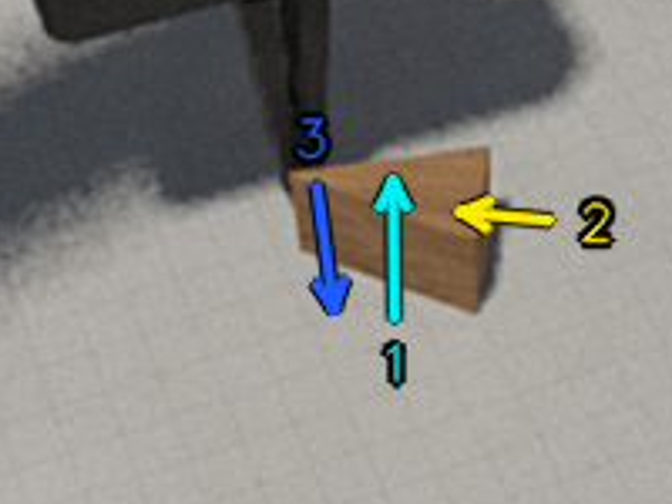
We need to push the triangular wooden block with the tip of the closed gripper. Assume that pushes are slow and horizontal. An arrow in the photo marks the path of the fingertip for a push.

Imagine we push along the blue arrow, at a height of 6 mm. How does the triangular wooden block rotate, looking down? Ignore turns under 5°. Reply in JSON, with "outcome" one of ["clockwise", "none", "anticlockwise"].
{"outcome": "anticlockwise"}

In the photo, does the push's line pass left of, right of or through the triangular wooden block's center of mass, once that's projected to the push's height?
Left of it

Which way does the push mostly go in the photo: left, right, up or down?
down

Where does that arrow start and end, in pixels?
From (316, 186) to (333, 309)
